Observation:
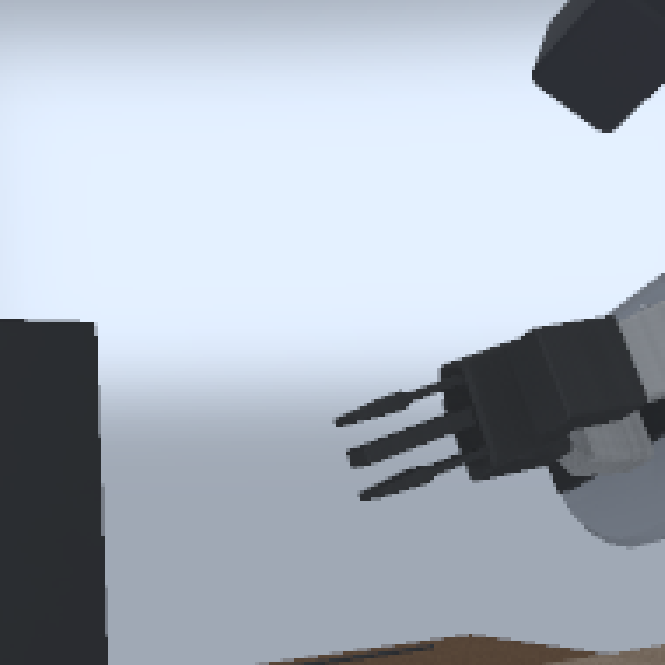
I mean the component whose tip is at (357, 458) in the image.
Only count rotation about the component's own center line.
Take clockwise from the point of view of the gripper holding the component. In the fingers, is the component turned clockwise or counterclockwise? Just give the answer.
counterclockwise
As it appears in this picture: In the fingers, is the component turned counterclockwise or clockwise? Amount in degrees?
clockwise, 14°
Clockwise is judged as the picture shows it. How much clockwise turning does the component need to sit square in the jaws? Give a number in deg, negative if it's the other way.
-14
